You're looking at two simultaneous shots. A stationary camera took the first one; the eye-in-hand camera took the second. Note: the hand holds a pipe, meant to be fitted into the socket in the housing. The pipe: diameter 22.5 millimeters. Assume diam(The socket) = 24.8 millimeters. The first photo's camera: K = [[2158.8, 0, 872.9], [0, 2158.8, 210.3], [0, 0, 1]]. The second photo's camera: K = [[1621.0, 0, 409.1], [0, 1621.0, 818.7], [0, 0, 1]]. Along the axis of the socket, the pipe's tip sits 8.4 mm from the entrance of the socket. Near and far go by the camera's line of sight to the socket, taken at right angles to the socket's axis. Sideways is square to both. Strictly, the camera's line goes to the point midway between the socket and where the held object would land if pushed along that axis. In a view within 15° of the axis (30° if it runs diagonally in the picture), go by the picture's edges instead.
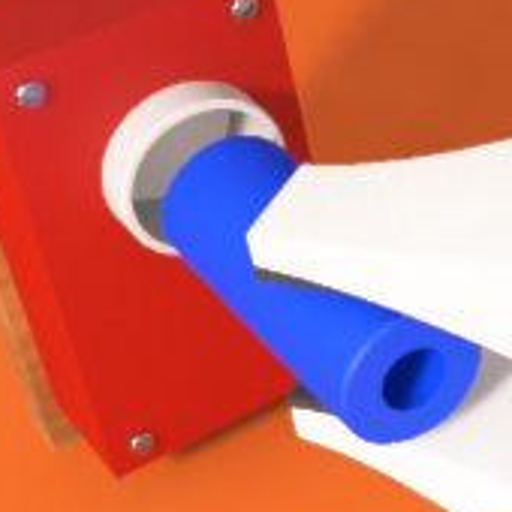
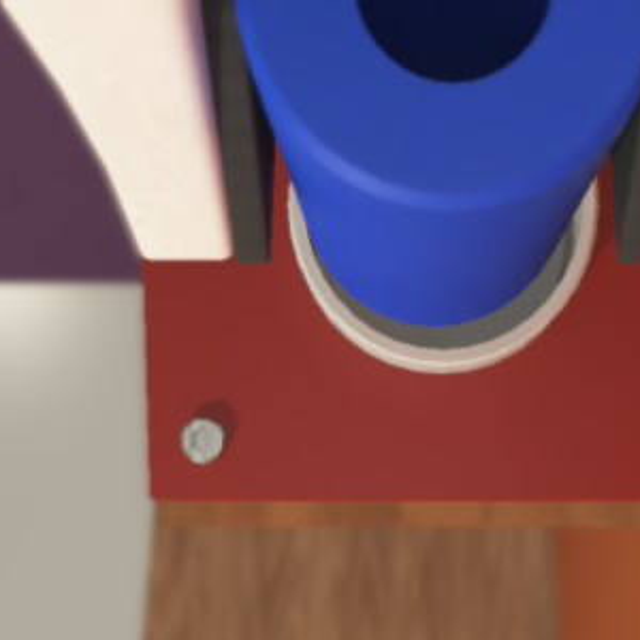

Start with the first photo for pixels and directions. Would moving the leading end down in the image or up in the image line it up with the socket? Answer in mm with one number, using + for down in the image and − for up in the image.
0.3
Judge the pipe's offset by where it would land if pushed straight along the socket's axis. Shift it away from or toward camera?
Away
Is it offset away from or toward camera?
Toward
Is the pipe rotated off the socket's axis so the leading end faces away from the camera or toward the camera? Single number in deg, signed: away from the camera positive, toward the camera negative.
0
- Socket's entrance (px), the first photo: (206, 179)
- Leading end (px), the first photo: (230, 199)
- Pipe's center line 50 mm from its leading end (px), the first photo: (397, 362)
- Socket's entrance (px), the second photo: (443, 205)
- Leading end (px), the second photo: (435, 187)
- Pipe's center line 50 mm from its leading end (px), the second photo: (451, 3)
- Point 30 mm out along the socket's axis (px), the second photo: (452, 126)
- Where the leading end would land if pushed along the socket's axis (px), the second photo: (433, 205)
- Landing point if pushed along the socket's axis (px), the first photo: (205, 175)
